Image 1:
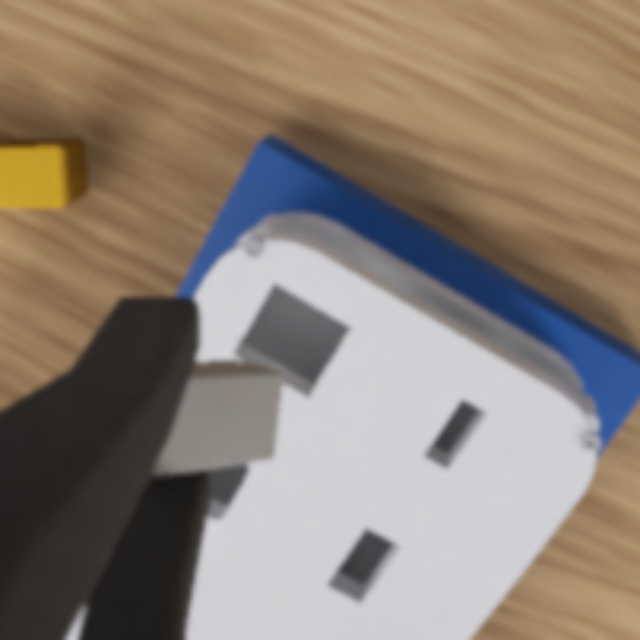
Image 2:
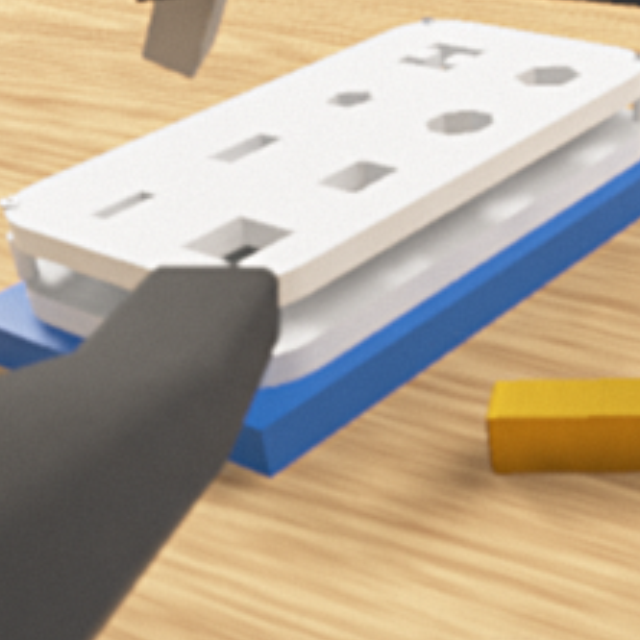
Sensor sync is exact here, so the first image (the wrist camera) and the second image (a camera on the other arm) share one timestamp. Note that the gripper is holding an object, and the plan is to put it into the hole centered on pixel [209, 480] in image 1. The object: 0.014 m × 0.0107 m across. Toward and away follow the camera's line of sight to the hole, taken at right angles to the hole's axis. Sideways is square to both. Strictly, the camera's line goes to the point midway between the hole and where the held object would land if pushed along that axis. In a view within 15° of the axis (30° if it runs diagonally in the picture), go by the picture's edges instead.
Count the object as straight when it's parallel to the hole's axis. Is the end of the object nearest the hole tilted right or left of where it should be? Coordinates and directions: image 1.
right

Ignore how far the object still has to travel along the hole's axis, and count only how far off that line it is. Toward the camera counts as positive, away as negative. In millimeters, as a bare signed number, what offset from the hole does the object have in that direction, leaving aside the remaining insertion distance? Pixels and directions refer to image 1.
42.9

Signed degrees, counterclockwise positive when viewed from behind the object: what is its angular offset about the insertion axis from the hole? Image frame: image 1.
+28
